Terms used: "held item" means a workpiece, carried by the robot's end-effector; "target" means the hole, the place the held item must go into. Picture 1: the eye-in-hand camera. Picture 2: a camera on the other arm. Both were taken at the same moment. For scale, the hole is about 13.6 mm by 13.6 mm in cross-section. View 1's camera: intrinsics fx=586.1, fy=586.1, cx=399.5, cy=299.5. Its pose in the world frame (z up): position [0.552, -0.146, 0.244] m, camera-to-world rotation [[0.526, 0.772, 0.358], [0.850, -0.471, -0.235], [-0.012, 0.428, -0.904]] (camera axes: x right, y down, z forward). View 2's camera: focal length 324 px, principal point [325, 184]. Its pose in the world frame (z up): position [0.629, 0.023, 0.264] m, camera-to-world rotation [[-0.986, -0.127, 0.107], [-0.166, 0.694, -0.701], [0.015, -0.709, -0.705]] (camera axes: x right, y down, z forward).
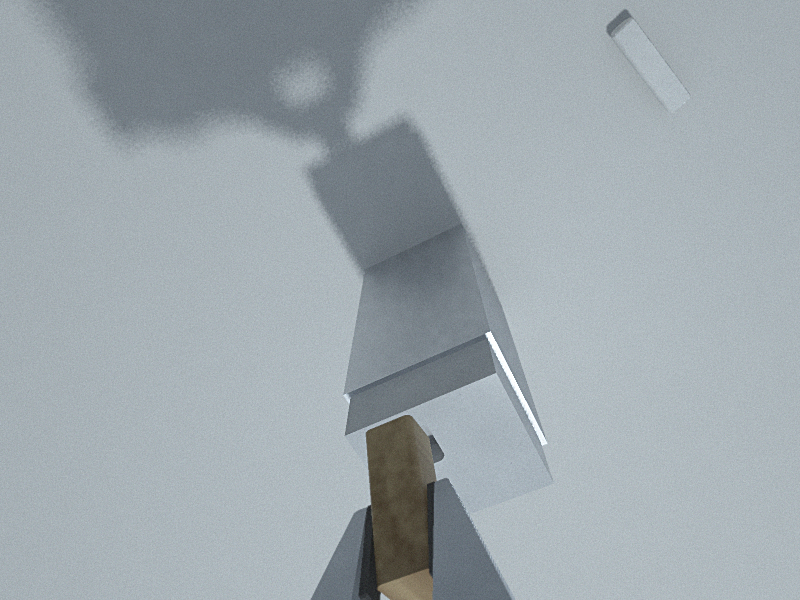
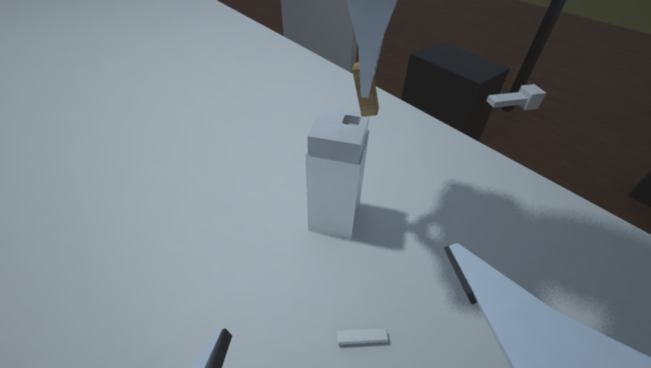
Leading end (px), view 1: [397, 436]
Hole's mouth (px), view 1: [413, 449]
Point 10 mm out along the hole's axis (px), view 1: [414, 475]
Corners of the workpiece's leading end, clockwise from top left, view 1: [362, 432], [409, 412], [431, 440], [386, 458]
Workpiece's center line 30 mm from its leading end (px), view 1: [412, 553]
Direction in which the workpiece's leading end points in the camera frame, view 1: [-0.11, -0.62, 0.77]
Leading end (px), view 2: [370, 111]
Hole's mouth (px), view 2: [351, 120]
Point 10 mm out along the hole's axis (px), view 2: [352, 109]
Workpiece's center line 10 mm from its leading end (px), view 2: [368, 100]
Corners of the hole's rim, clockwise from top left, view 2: [344, 114], [361, 116], [358, 126], [341, 123]
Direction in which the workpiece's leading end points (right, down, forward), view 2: [0.24, 0.73, 0.64]
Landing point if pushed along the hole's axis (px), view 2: [368, 124]
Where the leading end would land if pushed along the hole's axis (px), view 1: [398, 407]
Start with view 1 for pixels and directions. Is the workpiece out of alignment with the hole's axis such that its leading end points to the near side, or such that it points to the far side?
Near side
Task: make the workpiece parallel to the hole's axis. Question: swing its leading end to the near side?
No
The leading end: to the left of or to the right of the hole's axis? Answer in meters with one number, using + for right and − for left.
-0.0042
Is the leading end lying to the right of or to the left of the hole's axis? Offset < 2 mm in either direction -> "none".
Left
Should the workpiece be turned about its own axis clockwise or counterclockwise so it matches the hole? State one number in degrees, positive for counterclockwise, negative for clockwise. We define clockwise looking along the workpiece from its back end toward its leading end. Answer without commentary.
0
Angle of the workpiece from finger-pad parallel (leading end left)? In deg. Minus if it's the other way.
+1
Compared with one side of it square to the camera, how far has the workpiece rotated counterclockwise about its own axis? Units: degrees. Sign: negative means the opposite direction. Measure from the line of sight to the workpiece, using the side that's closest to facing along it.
+22
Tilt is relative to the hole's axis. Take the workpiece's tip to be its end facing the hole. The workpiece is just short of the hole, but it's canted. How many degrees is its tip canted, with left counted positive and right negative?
+7°
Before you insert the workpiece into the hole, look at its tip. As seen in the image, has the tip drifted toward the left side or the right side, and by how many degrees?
The left side, 7 degrees
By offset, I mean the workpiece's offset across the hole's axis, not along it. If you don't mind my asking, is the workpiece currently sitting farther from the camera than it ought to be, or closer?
closer
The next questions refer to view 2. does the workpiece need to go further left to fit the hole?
yes
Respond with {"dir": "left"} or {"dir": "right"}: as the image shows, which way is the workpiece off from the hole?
{"dir": "right"}
